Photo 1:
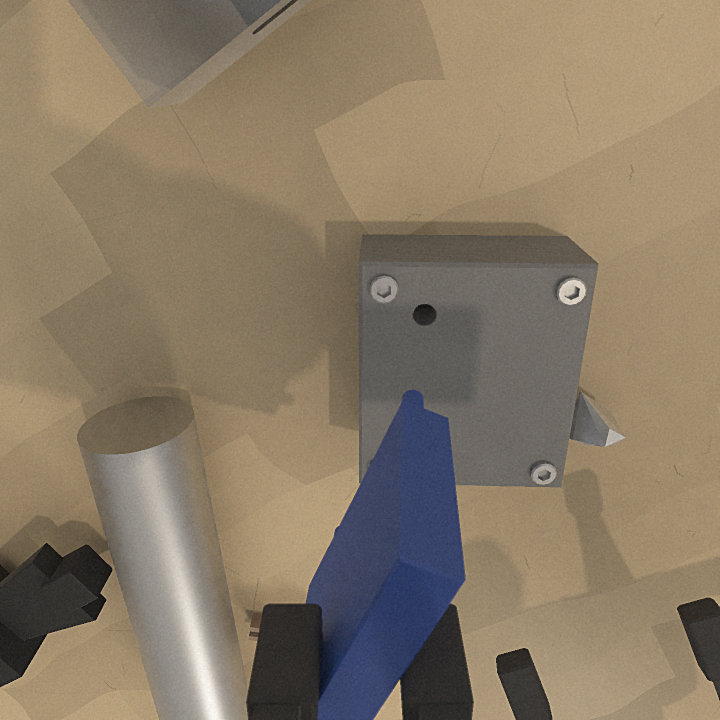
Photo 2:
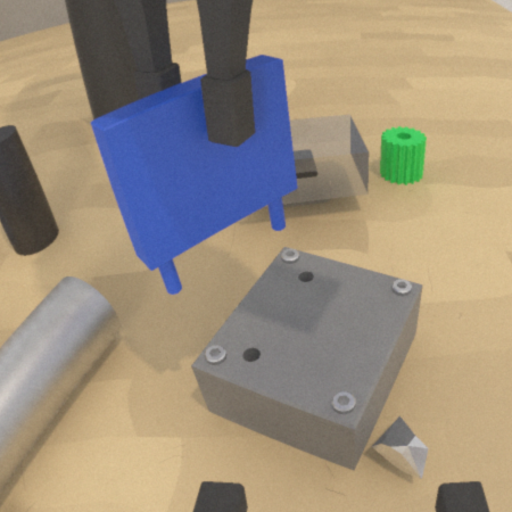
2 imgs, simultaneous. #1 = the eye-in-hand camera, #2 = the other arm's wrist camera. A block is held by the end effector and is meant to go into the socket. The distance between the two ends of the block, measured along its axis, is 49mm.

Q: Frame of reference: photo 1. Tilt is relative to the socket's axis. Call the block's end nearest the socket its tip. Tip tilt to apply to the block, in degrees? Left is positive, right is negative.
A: +2°
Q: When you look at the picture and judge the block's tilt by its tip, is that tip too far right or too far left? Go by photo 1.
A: The tip is too far right.
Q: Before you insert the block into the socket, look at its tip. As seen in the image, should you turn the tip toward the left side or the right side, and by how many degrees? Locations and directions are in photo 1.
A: The left side, 2 degrees
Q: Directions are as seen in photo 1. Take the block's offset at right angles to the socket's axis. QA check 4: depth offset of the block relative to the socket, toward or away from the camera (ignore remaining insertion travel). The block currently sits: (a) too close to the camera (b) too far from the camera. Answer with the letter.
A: b
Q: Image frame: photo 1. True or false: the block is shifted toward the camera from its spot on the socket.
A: False
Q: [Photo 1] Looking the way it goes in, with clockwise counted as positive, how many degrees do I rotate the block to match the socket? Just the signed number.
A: -22
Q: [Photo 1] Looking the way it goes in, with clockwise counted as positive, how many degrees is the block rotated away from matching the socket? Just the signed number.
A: +22
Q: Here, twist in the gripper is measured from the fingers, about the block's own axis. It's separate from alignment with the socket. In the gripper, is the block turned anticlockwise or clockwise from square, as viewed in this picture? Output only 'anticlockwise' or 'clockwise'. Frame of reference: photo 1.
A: clockwise
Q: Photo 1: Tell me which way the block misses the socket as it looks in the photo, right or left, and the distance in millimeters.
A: Left, 10 millimeters
